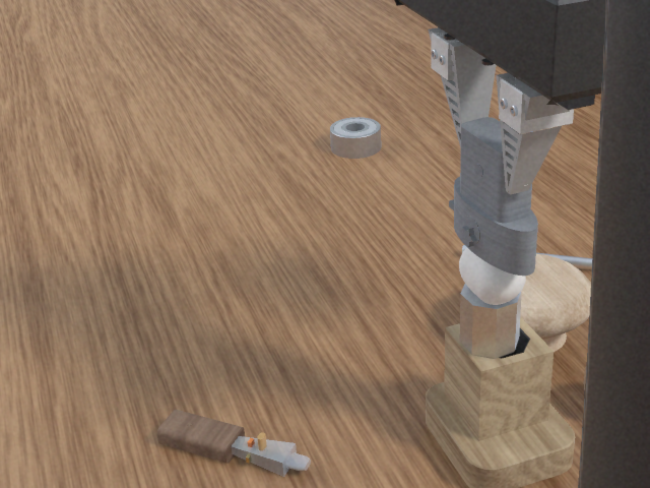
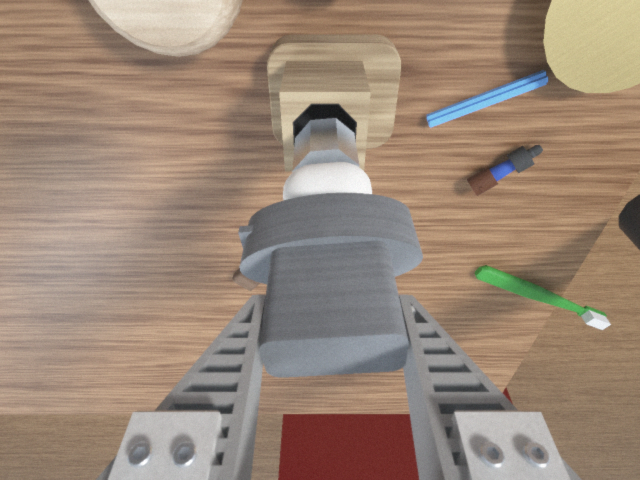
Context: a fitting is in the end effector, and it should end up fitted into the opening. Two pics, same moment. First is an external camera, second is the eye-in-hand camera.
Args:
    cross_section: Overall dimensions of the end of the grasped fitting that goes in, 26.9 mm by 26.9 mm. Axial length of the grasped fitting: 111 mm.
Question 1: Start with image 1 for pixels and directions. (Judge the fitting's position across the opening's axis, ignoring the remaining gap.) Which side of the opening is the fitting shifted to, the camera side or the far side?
The camera side, 2.8 mm.

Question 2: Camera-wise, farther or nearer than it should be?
Nearer

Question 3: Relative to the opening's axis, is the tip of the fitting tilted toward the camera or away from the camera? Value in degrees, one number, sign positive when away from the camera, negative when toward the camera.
1

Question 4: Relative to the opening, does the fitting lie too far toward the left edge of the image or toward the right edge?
It lies too far toward the left edge.

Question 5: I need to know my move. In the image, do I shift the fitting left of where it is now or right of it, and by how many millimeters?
Right of it, 4.2 mm
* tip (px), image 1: [489, 341]
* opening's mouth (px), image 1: [498, 339]
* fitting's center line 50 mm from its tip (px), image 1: [492, 254]
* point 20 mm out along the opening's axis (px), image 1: [499, 305]
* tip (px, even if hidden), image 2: [325, 145]
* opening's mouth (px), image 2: [324, 134]
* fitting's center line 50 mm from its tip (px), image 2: [328, 210]
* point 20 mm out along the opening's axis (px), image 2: [325, 156]
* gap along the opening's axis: 0.3 mm
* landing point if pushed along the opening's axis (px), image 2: [325, 144]
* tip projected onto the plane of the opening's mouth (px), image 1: [489, 342]
